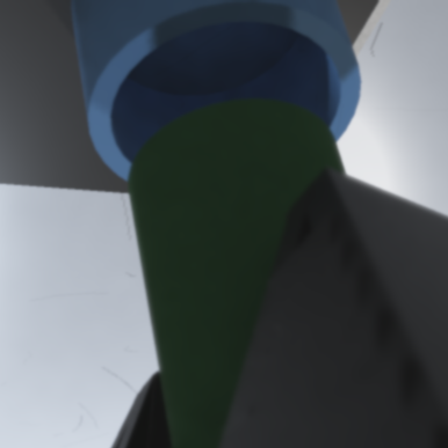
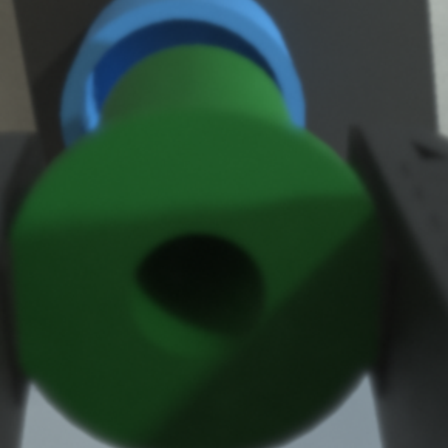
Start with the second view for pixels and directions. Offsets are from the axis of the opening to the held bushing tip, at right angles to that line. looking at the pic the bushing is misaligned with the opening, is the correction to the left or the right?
to the left
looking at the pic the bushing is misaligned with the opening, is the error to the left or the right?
to the right
